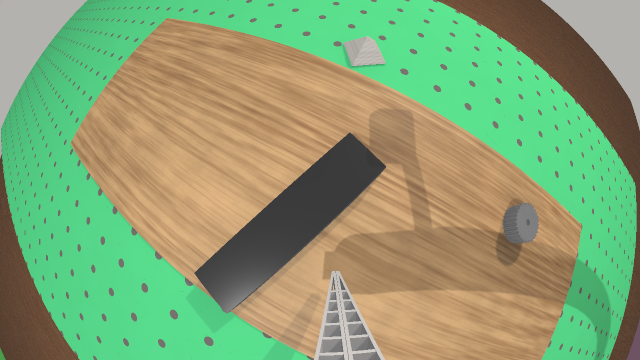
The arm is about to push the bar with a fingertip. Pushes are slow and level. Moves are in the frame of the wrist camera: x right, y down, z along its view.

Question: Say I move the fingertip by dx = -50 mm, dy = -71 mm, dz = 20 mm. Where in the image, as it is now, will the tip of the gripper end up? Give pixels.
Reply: (268, 173)

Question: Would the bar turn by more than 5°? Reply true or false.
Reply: true
